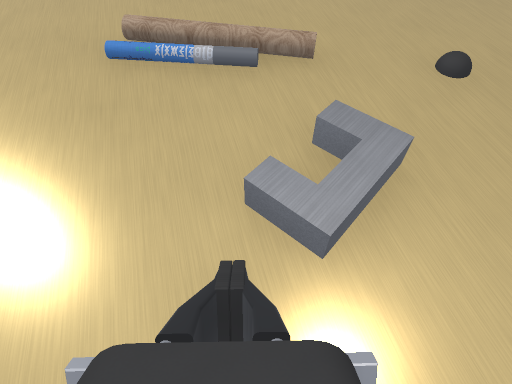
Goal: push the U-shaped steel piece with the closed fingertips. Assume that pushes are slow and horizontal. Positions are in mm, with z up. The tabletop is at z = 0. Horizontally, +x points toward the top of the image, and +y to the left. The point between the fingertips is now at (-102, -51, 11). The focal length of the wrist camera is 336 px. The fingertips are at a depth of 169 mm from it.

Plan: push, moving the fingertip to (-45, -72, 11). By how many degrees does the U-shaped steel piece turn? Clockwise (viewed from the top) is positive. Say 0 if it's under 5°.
12

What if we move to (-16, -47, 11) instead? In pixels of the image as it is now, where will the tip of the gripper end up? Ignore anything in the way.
(233, 159)
